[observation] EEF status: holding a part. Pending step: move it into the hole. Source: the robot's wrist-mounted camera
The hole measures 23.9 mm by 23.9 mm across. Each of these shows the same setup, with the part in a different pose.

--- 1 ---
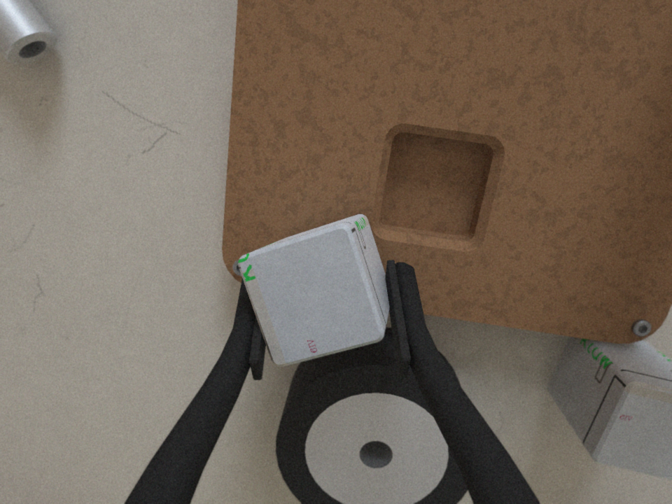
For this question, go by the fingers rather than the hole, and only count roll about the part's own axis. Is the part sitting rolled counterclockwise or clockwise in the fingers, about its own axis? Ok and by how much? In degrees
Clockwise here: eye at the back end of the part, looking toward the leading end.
18° counterclockwise

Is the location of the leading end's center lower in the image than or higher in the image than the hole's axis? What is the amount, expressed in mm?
19.6 mm lower

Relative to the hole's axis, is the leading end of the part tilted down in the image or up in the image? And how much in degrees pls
8° down

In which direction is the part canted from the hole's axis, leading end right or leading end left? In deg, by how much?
6° right

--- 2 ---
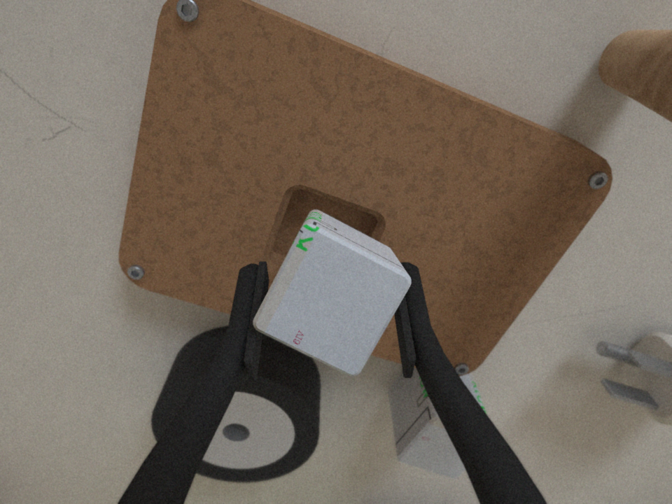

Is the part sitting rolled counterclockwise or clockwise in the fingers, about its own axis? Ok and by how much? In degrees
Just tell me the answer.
28° clockwise

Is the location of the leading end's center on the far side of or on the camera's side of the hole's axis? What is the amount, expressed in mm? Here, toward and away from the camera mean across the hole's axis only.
0.7 mm to the far side

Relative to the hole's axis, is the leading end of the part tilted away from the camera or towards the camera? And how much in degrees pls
20° away

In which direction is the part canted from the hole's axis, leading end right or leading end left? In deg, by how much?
1° right

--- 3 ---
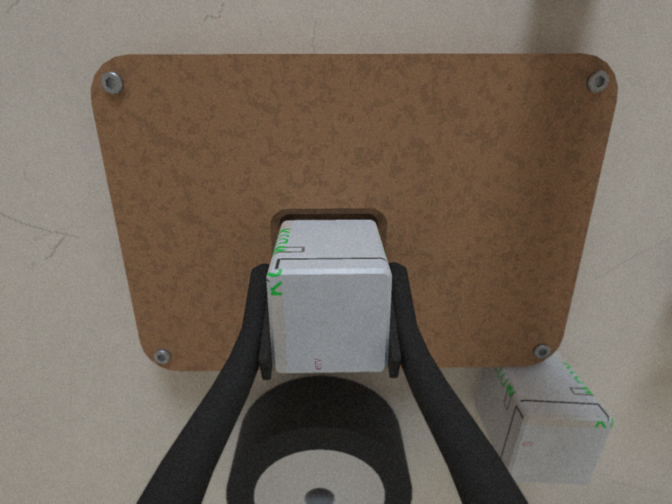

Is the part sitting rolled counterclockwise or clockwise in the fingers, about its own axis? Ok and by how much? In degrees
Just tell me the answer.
0°

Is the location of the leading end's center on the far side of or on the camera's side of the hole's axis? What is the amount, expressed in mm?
0.0 mm

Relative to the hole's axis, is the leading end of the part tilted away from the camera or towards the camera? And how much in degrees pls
0°

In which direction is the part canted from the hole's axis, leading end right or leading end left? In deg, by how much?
0°

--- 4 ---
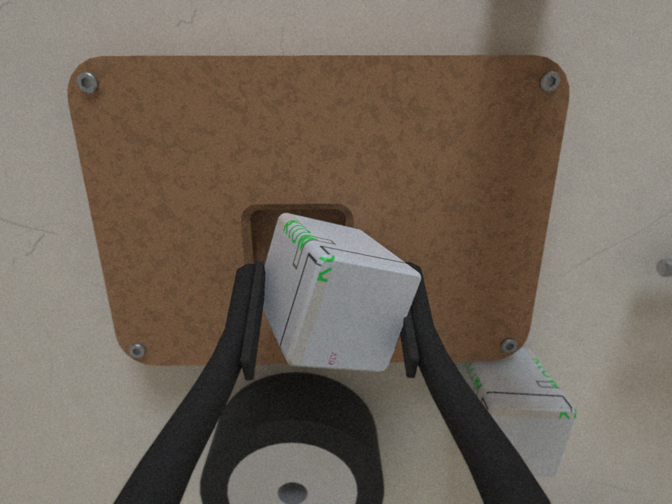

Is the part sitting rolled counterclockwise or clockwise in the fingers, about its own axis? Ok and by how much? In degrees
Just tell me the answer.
19° clockwise

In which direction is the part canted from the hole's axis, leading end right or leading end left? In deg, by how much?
20° left

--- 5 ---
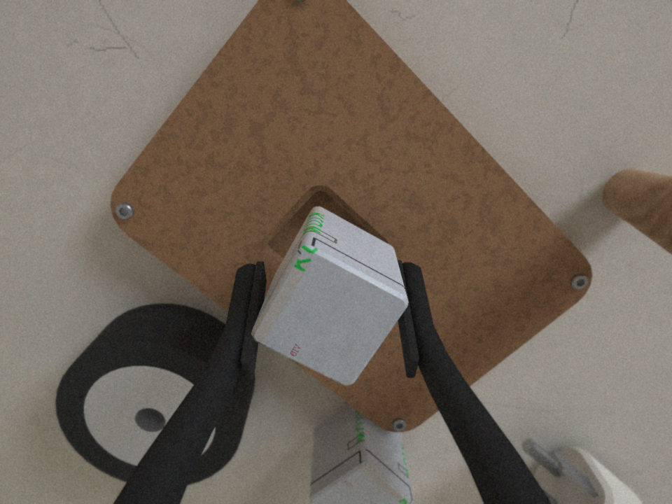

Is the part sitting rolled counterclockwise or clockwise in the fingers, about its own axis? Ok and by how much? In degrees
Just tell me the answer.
30° clockwise

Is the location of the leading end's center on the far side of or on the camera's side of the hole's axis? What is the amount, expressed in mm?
0.6 mm to the camera's side

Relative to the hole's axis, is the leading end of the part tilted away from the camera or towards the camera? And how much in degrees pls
1° away

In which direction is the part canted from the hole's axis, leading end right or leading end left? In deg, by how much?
2° right

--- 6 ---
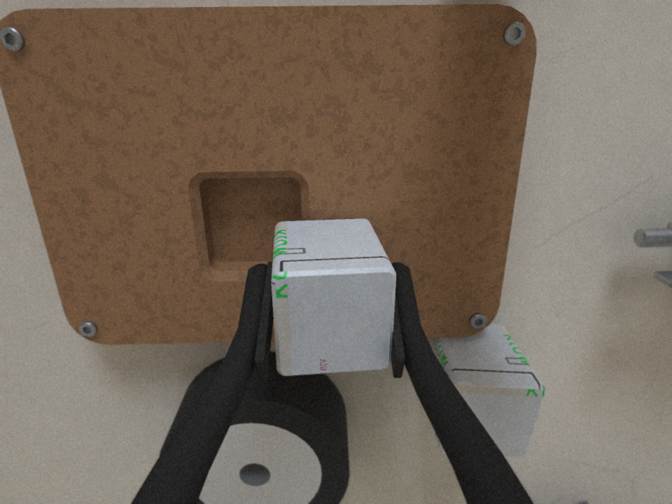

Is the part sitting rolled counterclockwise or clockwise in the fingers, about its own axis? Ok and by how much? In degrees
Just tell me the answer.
0°

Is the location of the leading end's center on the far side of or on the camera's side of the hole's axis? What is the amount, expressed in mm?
4.4 mm to the far side

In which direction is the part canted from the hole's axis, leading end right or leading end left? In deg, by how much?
5° left

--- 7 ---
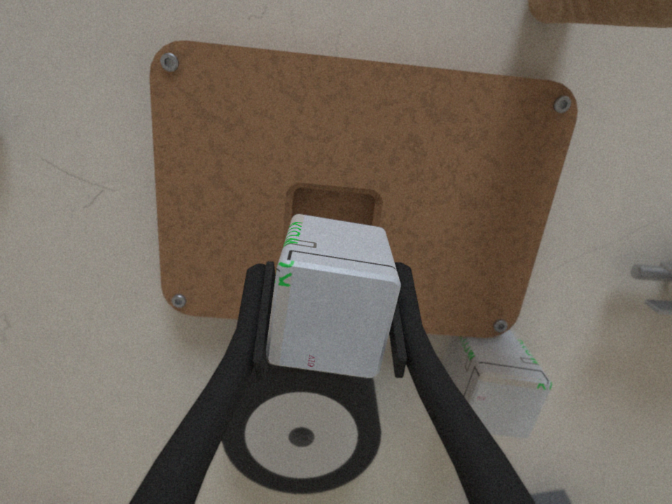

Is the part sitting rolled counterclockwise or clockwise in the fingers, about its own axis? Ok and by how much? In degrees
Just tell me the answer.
10° clockwise

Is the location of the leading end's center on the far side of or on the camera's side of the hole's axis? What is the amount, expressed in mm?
0.3 mm to the camera's side

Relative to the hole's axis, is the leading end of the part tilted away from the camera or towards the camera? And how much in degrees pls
1° away

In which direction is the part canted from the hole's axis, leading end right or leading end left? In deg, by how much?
1° right

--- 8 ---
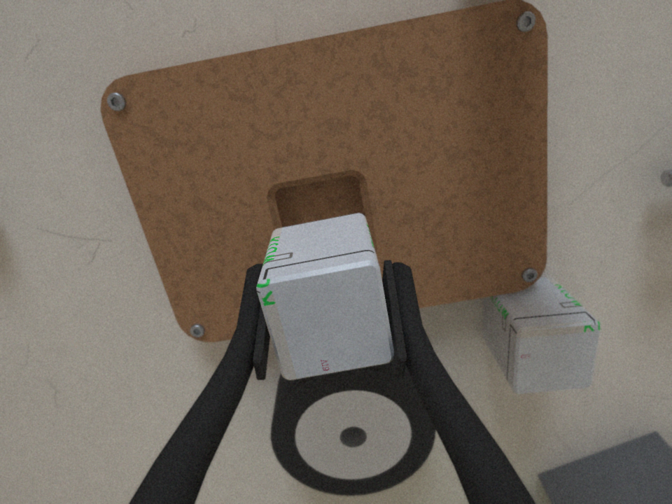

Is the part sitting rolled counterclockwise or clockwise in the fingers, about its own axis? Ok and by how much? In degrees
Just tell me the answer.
11° counterclockwise

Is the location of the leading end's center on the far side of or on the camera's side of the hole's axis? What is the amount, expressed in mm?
3.4 mm to the far side

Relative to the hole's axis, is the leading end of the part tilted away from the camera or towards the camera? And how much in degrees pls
0°

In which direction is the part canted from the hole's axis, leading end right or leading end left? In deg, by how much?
1° left
